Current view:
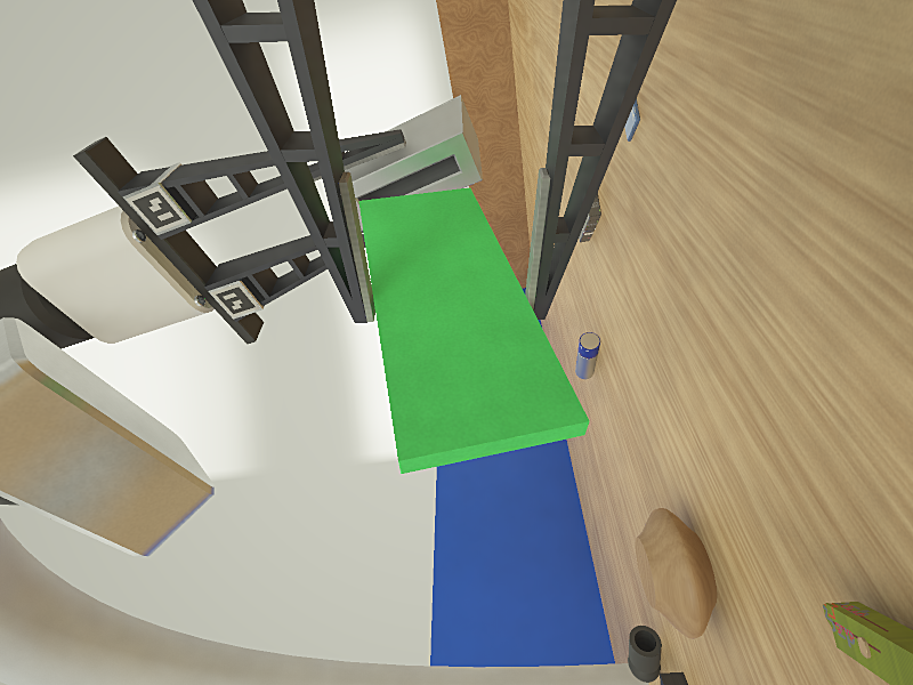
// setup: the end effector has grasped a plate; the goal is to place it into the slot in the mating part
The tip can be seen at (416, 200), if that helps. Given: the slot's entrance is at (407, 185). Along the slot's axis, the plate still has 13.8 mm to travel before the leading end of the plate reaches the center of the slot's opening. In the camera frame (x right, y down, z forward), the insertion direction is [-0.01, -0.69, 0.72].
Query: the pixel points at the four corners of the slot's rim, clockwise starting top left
(357, 199), (453, 156), (460, 171), (365, 212)
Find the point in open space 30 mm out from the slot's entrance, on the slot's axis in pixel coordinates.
(401, 226)
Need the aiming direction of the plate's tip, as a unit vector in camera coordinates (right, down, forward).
[-0.22, -0.71, 0.67]
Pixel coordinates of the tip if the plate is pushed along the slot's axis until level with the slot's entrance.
(418, 183)
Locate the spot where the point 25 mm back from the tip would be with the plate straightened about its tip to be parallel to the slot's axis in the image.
(411, 238)
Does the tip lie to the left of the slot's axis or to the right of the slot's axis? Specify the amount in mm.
3.6 mm right
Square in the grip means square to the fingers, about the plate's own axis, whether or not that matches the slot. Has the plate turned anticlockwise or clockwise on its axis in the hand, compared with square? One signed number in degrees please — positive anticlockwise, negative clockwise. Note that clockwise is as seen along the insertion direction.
0
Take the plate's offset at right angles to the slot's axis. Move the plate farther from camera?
Yes
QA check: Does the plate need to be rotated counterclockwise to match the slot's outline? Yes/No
Yes
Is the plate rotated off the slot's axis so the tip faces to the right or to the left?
left
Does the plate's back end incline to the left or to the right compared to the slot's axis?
right
